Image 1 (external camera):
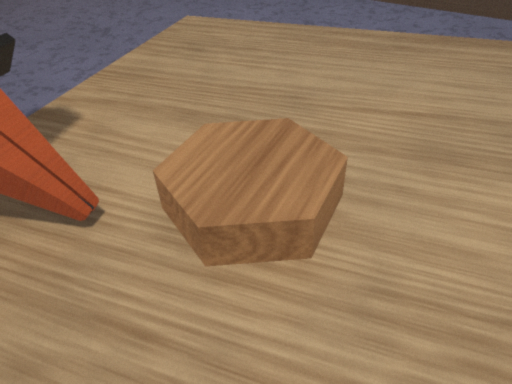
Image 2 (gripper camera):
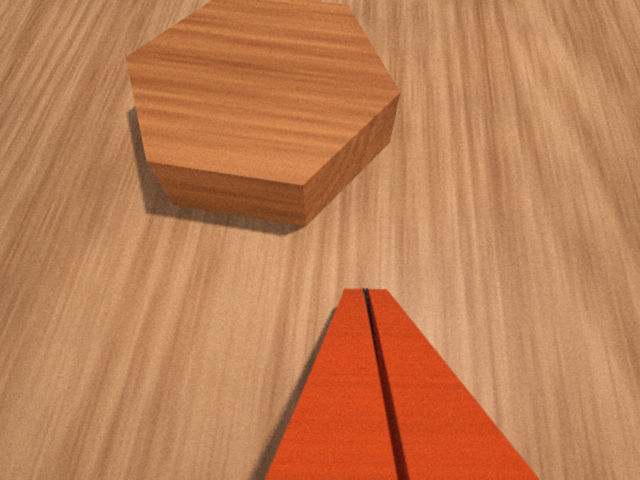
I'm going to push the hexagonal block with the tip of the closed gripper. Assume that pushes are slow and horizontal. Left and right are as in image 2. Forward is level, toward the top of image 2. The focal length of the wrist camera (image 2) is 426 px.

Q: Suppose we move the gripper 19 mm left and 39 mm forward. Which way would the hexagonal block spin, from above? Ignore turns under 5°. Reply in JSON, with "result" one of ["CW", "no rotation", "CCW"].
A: {"result": "no rotation"}
